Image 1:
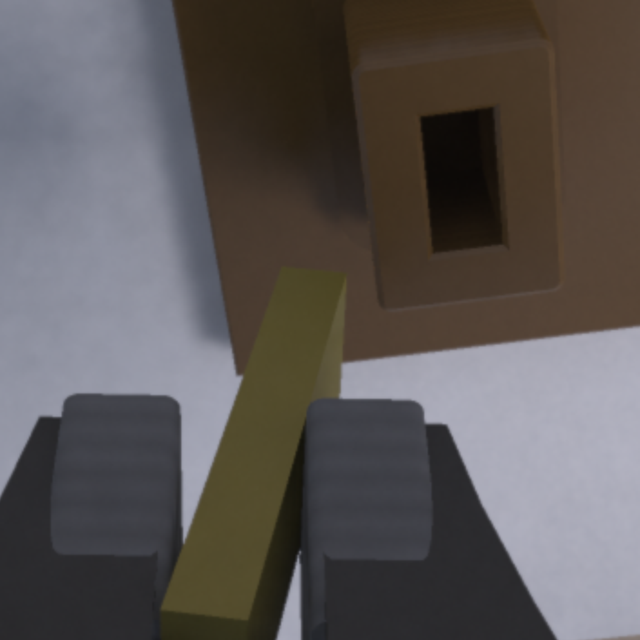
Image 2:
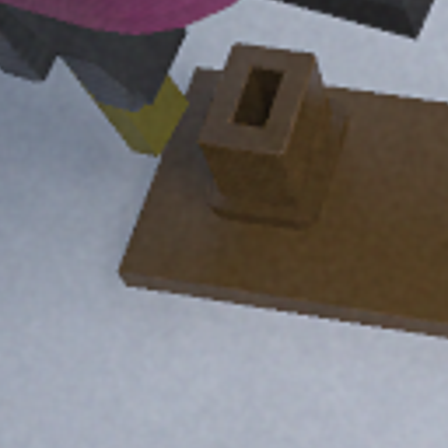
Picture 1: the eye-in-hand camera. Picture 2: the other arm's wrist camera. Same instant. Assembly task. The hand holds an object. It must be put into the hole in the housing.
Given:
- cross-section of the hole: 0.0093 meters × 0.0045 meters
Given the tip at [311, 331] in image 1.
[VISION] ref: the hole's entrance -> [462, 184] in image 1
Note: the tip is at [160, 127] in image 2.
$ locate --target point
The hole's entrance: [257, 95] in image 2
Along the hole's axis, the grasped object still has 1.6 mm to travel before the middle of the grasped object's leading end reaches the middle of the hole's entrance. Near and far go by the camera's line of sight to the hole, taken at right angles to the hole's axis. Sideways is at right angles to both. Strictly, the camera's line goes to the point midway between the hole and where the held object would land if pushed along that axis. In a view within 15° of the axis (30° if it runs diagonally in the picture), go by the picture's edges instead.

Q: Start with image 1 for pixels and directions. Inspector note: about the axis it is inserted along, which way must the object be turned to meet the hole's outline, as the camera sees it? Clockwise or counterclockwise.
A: counterclockwise

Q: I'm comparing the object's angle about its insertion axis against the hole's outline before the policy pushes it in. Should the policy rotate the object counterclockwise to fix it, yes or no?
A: Yes.

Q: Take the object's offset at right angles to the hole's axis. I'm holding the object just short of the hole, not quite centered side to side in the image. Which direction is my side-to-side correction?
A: Rightward.

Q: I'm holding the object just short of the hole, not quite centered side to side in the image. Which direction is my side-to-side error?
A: Leftward.

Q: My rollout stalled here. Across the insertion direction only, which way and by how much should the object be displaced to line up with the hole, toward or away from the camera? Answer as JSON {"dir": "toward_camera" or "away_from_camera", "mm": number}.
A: {"dir": "toward_camera", "mm": 8}

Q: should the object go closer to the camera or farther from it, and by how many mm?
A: closer to the camera, 8 mm

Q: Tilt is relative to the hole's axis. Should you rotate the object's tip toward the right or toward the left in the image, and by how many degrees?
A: Toward the left, 10°

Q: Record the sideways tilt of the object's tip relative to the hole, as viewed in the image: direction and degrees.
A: Right, 10°
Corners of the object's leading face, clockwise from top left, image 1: [281, 266], [346, 272], [340, 393], [278, 386]
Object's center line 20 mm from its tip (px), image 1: [258, 506]
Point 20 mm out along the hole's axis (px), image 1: [499, 335]
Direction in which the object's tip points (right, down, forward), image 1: [0.17, -0.57, 0.81]
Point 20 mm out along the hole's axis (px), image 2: [224, 2]
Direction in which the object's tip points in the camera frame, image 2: [0.21, 0.52, 0.83]
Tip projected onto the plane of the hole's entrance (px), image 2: [163, 134]
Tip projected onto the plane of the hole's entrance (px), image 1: [311, 319]

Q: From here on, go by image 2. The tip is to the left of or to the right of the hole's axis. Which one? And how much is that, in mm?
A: 13 mm left
